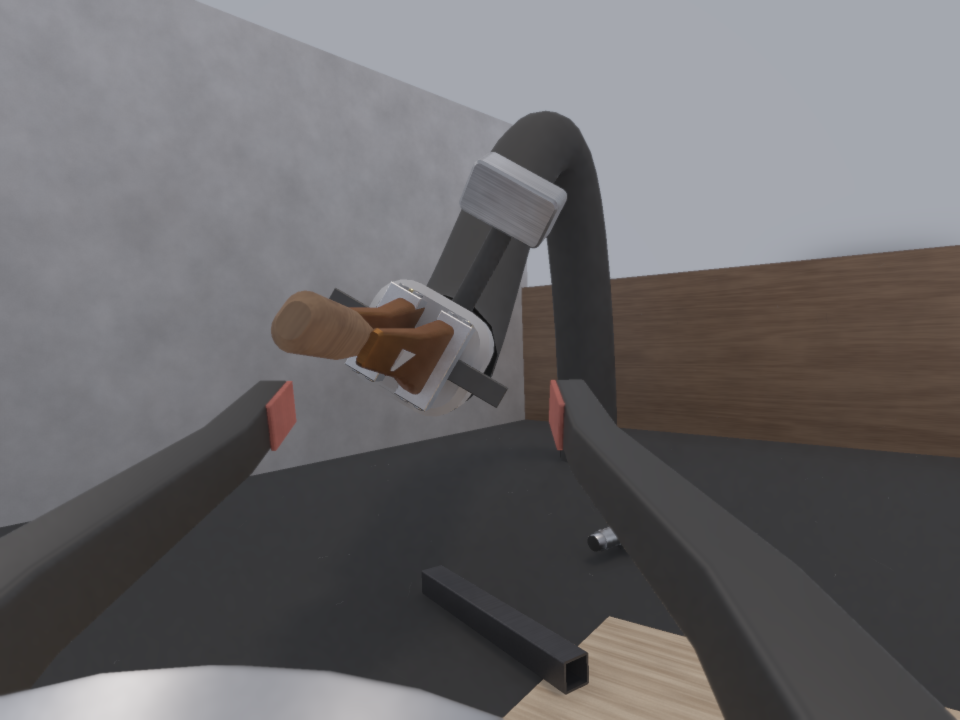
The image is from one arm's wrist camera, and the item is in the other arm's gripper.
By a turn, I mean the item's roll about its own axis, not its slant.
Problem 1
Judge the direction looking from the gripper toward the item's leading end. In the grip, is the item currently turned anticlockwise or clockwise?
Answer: anticlockwise
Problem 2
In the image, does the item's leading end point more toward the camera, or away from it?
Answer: toward
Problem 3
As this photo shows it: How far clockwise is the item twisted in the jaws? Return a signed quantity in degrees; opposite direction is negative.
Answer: 6
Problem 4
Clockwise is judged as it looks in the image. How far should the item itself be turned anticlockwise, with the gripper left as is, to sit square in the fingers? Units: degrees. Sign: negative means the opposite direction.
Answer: 6
